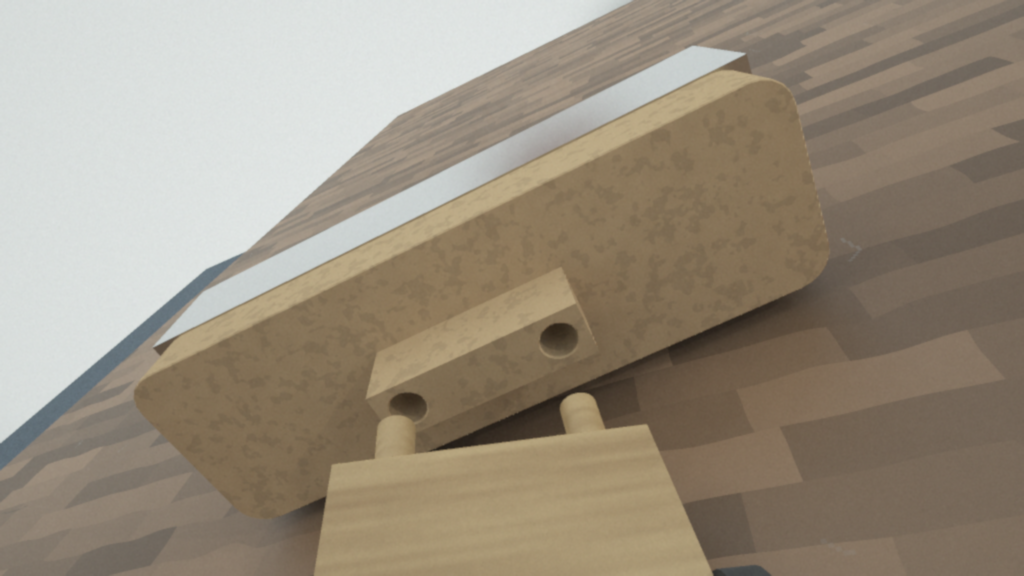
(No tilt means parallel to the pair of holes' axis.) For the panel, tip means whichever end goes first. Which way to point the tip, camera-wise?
Away from the camera.
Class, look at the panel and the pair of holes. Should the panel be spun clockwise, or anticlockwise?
anticlockwise
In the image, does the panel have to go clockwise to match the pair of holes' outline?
No.
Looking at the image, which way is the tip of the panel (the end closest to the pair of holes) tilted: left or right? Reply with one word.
left
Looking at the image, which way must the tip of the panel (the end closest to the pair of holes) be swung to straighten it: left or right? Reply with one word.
right
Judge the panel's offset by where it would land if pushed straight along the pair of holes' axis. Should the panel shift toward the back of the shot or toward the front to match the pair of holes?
Toward the front
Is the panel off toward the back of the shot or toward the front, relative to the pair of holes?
Toward the back
